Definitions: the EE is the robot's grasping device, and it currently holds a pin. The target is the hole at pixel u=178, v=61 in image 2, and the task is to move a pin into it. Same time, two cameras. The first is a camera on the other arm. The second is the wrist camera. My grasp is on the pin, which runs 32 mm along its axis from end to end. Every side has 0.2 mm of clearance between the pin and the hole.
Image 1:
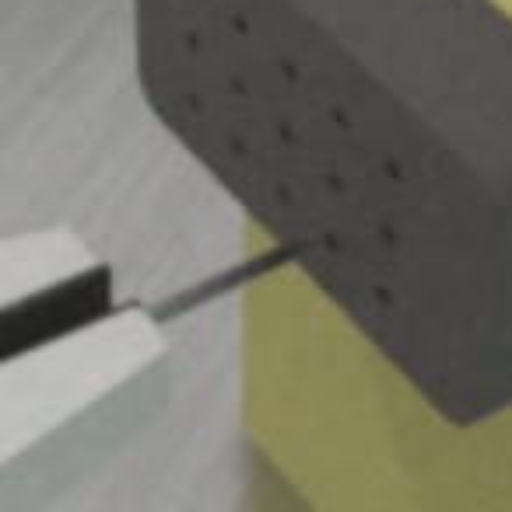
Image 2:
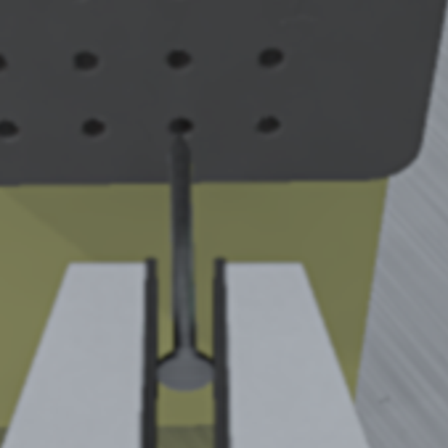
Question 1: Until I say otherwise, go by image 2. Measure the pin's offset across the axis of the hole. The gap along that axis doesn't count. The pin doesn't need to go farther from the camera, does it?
No, it doesn't.
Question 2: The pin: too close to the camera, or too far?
Too far
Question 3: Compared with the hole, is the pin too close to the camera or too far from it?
Too far
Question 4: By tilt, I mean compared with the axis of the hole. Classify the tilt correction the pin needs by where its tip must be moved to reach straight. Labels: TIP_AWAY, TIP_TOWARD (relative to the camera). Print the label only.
TIP_TOWARD
